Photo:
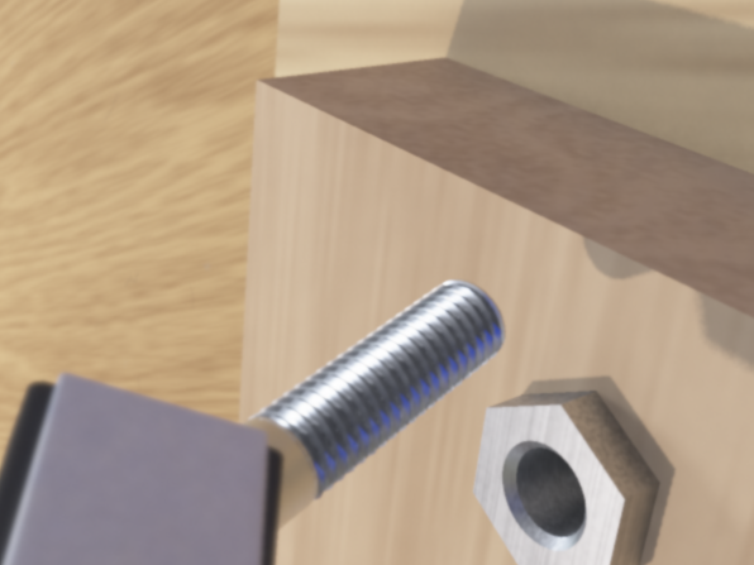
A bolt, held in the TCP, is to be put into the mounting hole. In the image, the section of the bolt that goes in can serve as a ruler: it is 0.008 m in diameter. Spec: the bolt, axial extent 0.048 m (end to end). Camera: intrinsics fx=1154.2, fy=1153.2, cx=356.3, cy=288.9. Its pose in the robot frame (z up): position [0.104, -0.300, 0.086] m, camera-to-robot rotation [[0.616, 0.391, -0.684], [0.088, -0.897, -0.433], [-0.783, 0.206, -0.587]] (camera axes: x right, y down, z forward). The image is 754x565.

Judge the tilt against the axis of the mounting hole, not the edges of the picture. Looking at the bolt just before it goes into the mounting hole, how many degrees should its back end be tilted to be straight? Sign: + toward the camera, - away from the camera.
-3°

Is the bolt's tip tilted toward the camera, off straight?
No.

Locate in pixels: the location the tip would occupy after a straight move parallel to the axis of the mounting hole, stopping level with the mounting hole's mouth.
(538, 297)

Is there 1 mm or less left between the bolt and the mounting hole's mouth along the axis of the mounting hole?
No

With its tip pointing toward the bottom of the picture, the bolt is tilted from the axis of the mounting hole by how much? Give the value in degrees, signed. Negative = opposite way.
-15

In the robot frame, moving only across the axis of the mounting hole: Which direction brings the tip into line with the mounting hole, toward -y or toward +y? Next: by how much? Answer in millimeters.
-y, 19 mm

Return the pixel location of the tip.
(470, 318)

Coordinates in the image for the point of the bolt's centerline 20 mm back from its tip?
(320, 430)

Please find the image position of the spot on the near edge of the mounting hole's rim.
(574, 487)

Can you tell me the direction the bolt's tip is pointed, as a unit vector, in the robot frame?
[-0.21, 0.15, -0.97]

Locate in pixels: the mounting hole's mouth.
(543, 495)

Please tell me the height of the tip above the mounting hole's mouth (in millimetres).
9 mm

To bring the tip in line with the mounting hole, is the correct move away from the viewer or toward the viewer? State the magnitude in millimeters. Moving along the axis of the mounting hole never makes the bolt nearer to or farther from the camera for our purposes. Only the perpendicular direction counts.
Away, 10 mm

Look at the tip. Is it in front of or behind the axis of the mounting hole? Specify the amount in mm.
In front, 10 mm
